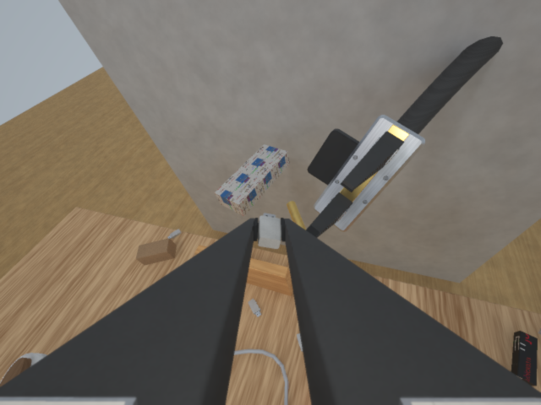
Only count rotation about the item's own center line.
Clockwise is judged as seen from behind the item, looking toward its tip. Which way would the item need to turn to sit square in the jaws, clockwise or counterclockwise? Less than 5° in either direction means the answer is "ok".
counterclockwise
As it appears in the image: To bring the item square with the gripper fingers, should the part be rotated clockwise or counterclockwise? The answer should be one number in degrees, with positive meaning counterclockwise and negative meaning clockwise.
11
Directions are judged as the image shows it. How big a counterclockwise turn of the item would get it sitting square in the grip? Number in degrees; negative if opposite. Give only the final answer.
11
